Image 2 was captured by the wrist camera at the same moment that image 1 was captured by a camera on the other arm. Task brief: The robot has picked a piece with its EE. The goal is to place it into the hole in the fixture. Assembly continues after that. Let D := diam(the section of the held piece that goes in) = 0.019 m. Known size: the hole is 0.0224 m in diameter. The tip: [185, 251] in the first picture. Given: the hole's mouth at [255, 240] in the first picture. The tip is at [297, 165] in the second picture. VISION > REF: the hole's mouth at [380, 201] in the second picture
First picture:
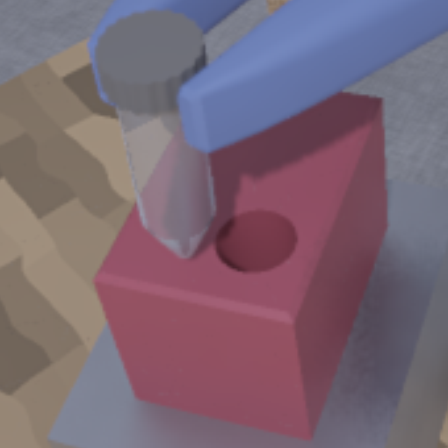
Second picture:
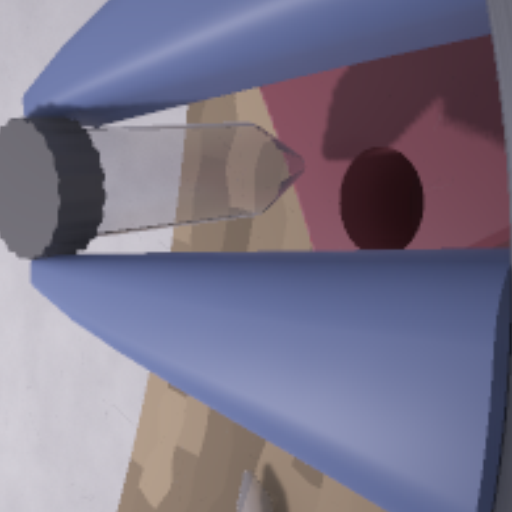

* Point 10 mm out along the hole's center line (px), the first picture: [251, 215]
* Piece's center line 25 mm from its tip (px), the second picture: [221, 171]
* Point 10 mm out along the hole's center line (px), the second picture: [355, 201]
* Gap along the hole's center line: 7 mm
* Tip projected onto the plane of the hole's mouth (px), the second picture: [315, 166]
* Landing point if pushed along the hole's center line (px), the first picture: [189, 268]
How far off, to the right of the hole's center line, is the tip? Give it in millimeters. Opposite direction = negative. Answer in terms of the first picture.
-19
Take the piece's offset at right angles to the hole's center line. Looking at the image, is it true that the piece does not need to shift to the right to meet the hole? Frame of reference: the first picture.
No
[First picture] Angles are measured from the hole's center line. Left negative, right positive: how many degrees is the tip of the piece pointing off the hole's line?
-2°
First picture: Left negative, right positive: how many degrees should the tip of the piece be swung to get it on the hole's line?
2°
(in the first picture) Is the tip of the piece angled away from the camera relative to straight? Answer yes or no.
yes
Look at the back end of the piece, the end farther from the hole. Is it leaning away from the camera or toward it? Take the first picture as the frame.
Toward it
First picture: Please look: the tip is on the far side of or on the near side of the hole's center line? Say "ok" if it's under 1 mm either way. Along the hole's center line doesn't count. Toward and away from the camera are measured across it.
Near side
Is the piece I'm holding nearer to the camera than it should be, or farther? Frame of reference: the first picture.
It's nearer than it should be.
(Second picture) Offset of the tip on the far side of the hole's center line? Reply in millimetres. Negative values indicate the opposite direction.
+18
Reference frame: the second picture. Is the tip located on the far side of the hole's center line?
Yes
